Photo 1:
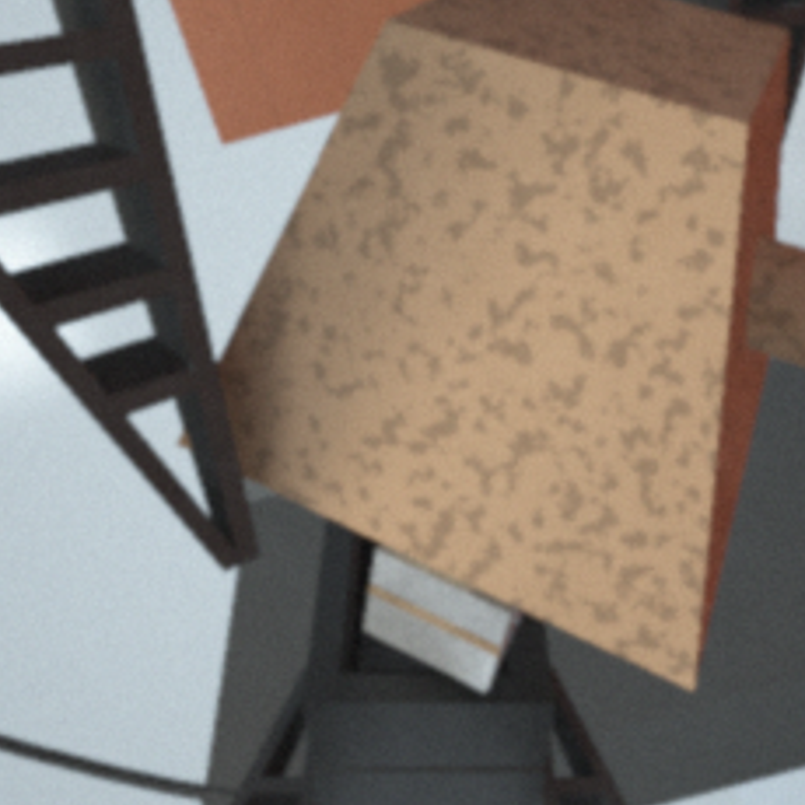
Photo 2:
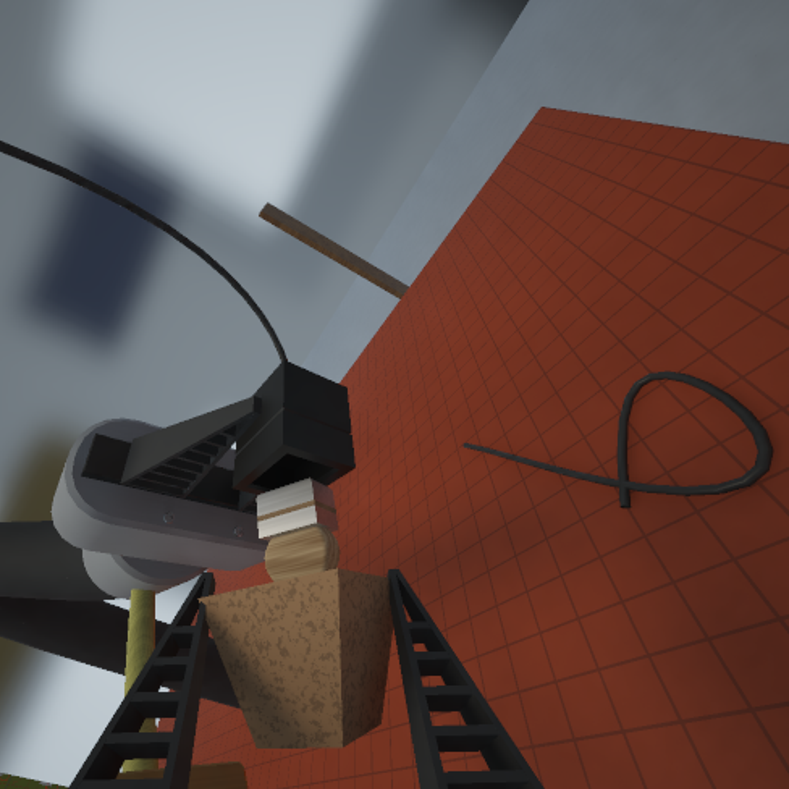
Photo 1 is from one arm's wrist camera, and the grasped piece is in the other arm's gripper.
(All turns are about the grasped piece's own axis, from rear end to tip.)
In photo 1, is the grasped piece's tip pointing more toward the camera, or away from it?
away
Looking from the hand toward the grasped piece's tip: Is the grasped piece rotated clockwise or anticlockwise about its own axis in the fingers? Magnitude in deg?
31 deg anticlockwise
